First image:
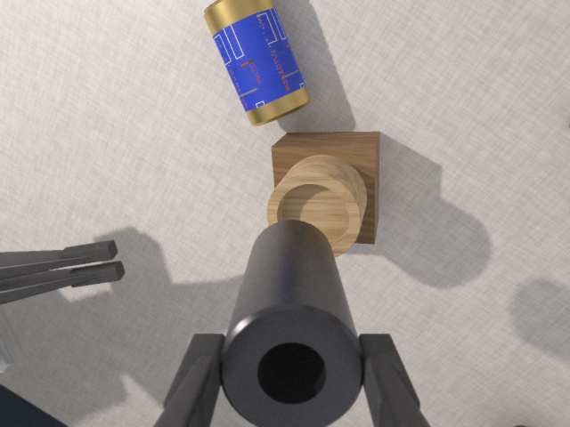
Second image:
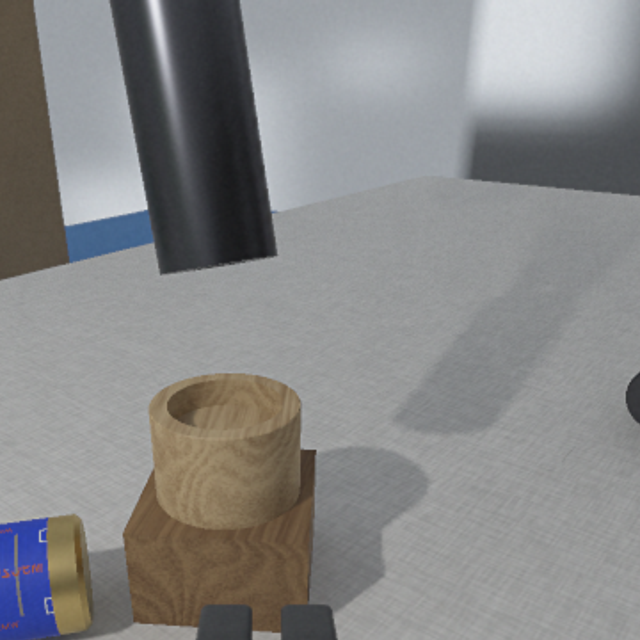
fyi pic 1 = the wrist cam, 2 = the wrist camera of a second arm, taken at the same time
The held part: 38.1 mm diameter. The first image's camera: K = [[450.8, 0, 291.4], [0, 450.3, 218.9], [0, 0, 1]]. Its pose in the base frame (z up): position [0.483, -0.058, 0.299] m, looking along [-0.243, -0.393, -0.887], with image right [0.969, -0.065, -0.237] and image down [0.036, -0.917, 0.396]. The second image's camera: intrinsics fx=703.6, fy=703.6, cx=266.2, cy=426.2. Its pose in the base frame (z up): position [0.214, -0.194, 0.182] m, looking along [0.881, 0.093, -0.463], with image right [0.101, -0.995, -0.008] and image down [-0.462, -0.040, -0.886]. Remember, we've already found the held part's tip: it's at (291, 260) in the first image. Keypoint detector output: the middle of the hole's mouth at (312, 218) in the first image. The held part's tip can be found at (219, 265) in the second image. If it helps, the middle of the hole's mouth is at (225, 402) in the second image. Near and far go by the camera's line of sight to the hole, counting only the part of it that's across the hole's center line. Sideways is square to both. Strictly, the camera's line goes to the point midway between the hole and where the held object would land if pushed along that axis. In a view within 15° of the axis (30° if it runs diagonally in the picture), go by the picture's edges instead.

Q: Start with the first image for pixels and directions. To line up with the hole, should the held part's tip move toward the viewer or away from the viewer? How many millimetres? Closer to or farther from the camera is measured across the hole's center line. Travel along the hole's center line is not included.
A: Away, 0.2 mm
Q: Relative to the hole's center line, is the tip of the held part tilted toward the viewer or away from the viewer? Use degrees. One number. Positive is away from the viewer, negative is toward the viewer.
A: 15
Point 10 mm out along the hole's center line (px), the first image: (308, 226)
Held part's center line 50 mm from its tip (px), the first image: (291, 305)
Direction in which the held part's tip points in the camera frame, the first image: [0.00, -0.23, 0.97]
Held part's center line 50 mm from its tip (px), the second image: (191, 99)
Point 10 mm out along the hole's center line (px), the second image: (224, 376)
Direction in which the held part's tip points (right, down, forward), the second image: [0.15, 0.97, 0.21]
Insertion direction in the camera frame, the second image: [0.01, 0.89, 0.46]
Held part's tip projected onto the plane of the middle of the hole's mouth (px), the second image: (224, 402)
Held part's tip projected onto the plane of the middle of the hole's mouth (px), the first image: (312, 218)
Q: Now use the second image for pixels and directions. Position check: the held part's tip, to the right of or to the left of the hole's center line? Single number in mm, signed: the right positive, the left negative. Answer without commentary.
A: -0.2
